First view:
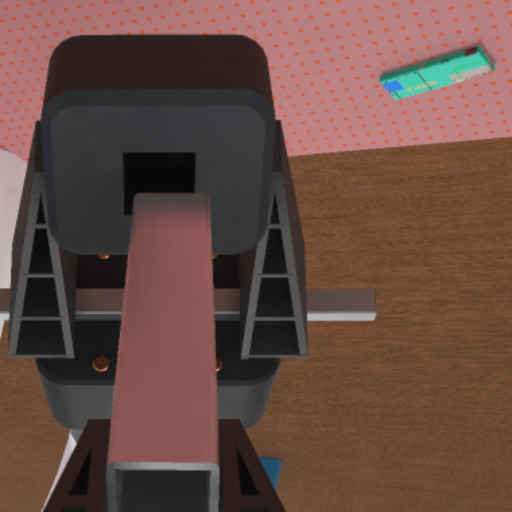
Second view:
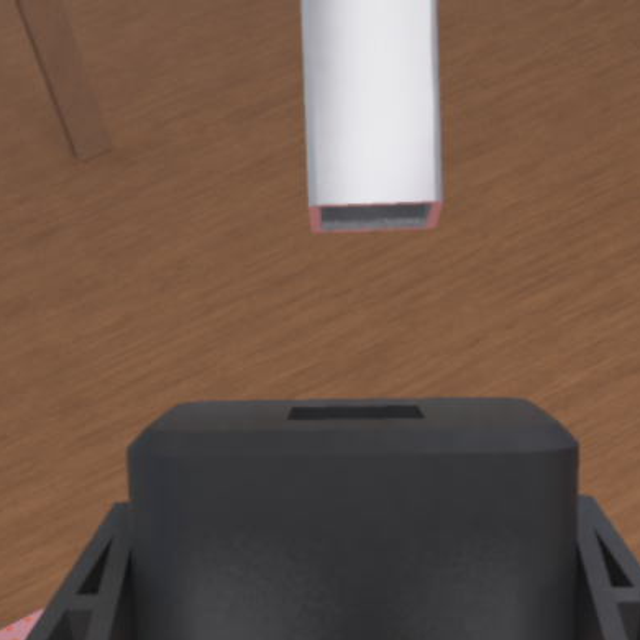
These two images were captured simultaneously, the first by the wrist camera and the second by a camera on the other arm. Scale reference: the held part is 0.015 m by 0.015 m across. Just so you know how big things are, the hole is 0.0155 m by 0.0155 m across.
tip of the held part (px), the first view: (171, 228)
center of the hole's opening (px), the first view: (159, 184)
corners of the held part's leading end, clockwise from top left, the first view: (133, 193), (210, 193), (208, 263), (135, 263)
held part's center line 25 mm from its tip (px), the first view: (169, 286)
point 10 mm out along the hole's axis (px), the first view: (159, 210)
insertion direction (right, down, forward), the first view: [0.02, -0.73, 0.69]
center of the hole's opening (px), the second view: (355, 412)
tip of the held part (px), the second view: (374, 217)
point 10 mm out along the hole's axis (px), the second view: (354, 325)
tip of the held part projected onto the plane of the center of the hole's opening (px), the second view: (376, 409)
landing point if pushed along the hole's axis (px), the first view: (171, 169)

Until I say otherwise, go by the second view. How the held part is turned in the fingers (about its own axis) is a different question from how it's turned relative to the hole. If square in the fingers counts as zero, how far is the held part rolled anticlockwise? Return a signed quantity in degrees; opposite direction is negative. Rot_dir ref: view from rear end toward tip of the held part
0

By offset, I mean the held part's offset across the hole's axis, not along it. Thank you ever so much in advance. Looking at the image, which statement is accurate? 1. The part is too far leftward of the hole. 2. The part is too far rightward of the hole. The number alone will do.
2

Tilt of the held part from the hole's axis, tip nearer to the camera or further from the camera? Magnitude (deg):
10° nearer

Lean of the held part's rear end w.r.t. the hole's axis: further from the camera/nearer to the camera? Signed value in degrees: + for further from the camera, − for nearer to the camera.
+10

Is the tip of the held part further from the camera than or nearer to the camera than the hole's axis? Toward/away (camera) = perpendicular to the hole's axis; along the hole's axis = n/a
further

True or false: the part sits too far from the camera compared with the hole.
True

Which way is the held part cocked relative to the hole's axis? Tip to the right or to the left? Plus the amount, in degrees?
1° right
